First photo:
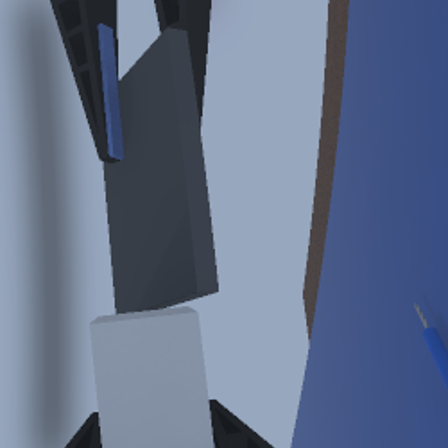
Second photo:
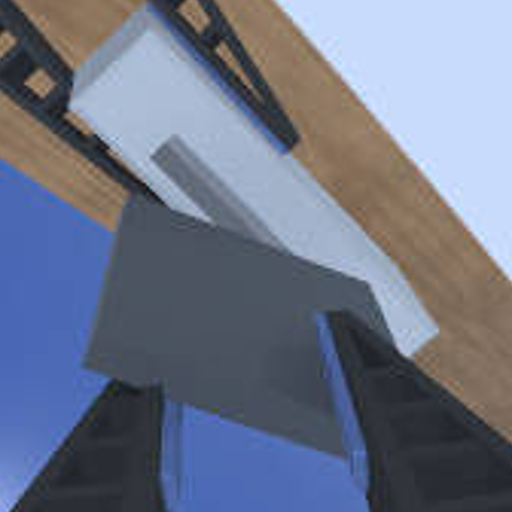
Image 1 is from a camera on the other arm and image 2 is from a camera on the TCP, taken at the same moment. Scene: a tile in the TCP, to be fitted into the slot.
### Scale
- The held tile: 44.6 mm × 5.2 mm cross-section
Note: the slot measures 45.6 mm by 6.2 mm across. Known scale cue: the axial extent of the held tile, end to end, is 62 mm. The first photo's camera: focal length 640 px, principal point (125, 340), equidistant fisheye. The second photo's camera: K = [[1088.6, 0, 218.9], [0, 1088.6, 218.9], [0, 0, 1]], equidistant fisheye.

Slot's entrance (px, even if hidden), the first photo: (157, 337)
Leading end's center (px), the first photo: (161, 307)
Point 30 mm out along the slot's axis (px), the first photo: (143, 217)
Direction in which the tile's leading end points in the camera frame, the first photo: [0.09, 0.99, -0.06]
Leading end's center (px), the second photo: (245, 251)
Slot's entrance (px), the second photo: (251, 234)
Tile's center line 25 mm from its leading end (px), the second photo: (252, 302)
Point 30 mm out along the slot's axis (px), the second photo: (273, 299)
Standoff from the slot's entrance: 7.1 mm
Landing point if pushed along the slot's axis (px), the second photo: (240, 237)
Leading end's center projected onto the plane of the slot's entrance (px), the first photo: (164, 336)
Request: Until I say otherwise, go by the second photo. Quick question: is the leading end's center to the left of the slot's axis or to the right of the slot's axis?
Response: Left
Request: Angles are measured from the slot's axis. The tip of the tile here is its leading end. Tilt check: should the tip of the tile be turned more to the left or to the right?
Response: left
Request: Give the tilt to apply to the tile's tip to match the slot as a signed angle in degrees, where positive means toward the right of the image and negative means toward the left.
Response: -3°
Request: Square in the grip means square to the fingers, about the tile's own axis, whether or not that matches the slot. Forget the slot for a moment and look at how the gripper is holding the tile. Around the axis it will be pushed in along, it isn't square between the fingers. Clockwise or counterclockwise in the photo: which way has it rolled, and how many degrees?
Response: clockwise, 29 degrees
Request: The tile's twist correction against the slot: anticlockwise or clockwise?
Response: The twist correction is clockwise.
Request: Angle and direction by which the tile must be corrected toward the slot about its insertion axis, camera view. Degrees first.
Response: 25° clockwise
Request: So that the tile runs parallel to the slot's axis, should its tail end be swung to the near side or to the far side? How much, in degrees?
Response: Far side, 3 degrees
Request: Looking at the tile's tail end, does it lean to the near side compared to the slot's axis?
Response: Yes
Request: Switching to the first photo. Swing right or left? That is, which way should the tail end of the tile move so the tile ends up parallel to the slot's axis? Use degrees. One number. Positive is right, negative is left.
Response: -1
